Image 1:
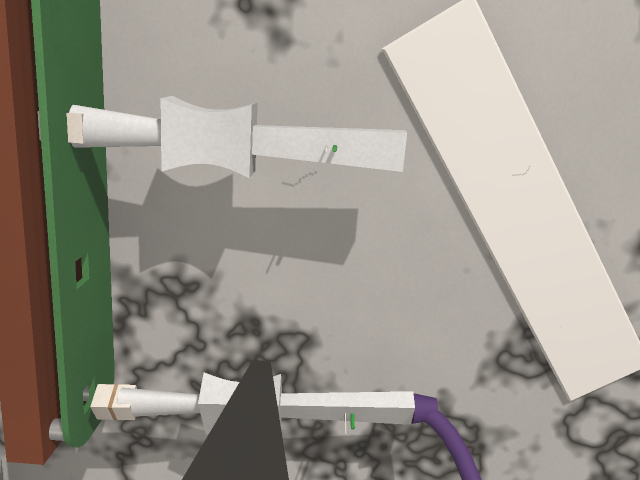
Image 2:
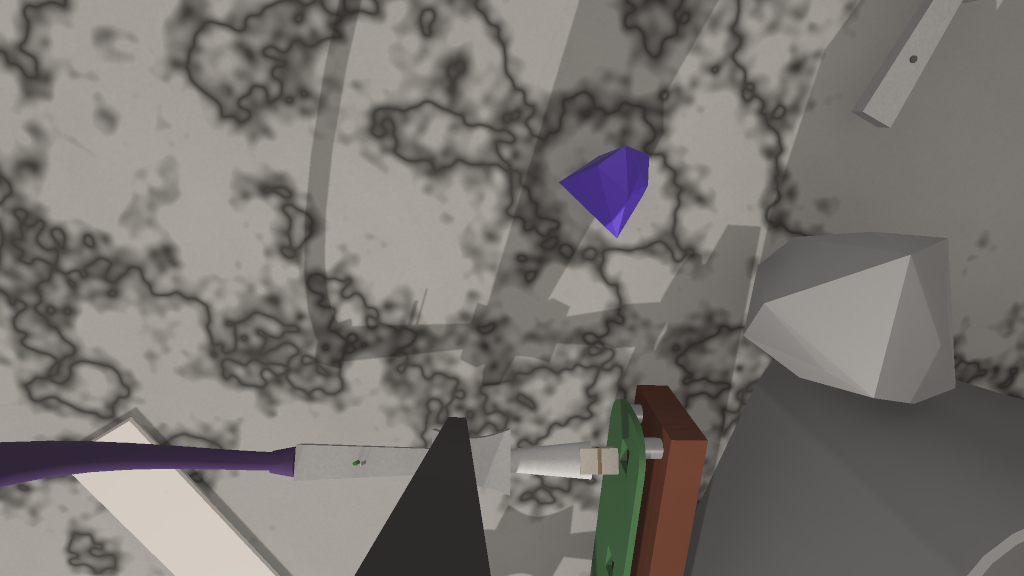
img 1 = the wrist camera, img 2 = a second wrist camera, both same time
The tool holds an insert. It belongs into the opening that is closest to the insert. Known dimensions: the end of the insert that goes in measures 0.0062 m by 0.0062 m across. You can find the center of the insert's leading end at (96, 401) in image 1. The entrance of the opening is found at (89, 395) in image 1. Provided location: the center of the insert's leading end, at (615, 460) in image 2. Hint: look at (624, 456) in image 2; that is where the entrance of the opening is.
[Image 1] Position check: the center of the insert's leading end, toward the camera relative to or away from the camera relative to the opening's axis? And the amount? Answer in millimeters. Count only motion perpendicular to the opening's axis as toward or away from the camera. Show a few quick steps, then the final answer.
Image 1: leading end at (96, 401), opening at (89, 395)
Image 2: leading end at (615, 460), opening at (624, 456)
Let g be the gap along the axis, d the offset away from image 1's camera, and s the offset downward in image 1
s ≈ 1.3 mm
In image 1 it looks 2.0 mm out along the axis: 0.93 g + 0.36 d = 2.0
In image 2 it looks 0.9 mm across the axis (down is positive): -0.92 d - 0.39 s = 0.9
Solving: g = 2.7 mm, d = -1.5 mm
Final answer: Toward, 1.5 mm
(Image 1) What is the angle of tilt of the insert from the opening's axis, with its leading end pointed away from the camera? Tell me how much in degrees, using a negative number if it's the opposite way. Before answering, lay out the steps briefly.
If it were straight, the insert would be seen about 70° from end-on
It's seen about 70° from end-on
Its back end leans 70 - 70 = 0°
Final answer: 0
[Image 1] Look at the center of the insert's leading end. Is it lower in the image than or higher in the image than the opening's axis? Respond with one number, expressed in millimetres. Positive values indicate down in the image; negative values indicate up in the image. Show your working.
Leading end at (96, 401), opening at (89, 395)
Gap along the axis ≈ 2.7 mm
Pushed straight in, it lands at (85, 400)
Its miss has a component of 5.6 px down in the image
Scale that way ≈ 4.24 px/mm
Offset = 5.6 / 4.24 = 1.3 mm
Final answer: 1.3
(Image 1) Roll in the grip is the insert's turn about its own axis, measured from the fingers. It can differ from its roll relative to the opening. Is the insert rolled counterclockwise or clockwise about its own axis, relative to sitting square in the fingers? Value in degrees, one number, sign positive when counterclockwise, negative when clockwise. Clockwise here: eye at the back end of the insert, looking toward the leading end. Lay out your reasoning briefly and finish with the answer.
Across its leading end, its midline runs from (93, 413) to (100, 390)
Square in the fingers, that would run from (92, 408) to (101, 394)
So it's rolled about 28° counterclockwise
Final answer: 28
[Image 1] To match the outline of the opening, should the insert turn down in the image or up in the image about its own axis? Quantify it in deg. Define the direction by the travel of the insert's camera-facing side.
Up, 28 deg
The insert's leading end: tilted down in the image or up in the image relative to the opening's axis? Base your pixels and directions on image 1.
Down
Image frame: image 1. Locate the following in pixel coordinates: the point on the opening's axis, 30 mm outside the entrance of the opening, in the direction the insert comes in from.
(208, 405)
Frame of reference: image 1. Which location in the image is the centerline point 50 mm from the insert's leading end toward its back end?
(299, 405)
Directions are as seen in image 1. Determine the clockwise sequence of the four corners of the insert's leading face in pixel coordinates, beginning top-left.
(97, 384), (103, 396), (96, 419), (89, 406)
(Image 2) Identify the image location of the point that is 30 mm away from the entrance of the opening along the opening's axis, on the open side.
(506, 455)
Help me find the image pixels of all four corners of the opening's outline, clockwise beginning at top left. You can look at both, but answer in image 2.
(622, 438), (629, 452), (626, 475), (619, 460)
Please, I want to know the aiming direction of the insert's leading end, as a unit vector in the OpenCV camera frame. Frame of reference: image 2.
[1.00, 0.01, 0.06]
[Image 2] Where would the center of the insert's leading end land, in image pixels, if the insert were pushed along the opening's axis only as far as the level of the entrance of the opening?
(626, 460)
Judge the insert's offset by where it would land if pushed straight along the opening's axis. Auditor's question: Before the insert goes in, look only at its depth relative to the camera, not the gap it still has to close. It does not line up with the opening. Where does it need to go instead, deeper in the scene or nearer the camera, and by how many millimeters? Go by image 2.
Deeper in the scene, 1.8 mm
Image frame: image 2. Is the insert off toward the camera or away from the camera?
toward the camera
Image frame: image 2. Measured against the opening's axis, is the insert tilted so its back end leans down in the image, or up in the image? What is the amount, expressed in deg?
Down, 1 deg
